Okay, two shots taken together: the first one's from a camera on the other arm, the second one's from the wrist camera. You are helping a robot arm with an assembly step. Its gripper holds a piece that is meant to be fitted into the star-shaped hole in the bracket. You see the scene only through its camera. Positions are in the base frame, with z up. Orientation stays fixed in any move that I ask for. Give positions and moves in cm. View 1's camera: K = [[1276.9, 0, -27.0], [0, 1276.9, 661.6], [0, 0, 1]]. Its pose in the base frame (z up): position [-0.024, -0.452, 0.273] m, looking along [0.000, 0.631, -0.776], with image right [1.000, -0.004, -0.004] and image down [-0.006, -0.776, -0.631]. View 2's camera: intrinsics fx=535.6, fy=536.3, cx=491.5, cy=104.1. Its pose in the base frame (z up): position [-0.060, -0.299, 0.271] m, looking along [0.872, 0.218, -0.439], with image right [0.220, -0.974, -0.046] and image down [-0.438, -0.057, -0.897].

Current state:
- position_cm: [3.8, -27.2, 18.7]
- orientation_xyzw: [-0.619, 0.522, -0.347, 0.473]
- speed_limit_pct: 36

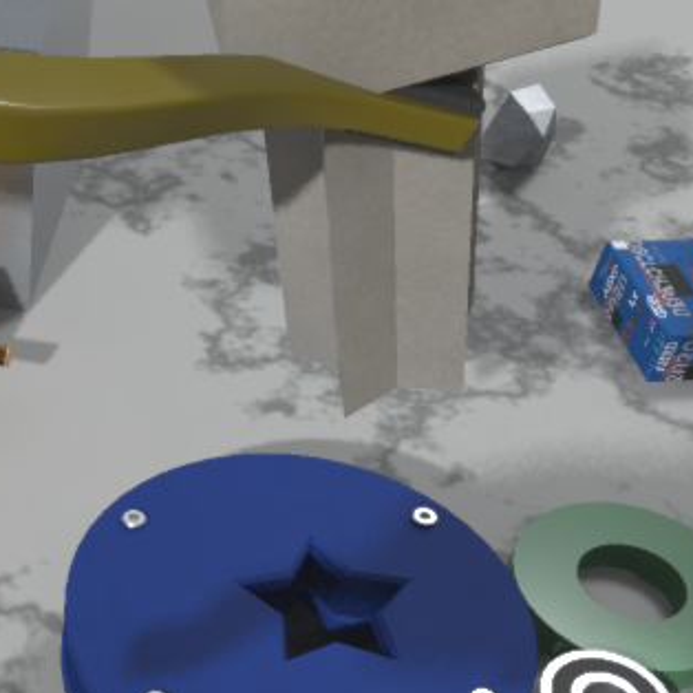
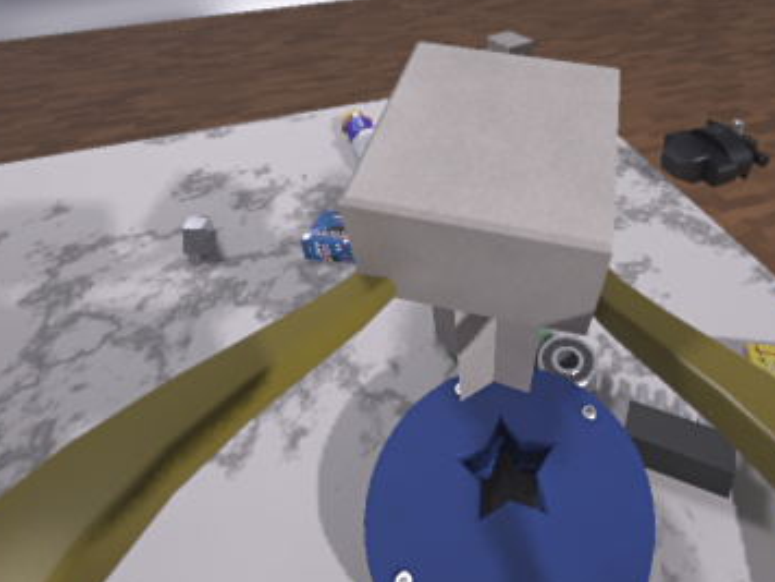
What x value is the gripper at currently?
3.8
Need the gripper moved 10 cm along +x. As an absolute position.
[13.8, -27.2, 18.7]
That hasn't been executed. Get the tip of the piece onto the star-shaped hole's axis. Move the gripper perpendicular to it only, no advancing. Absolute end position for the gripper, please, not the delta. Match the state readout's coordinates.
[4.0, -27.5, 18.7]
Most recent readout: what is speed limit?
36%
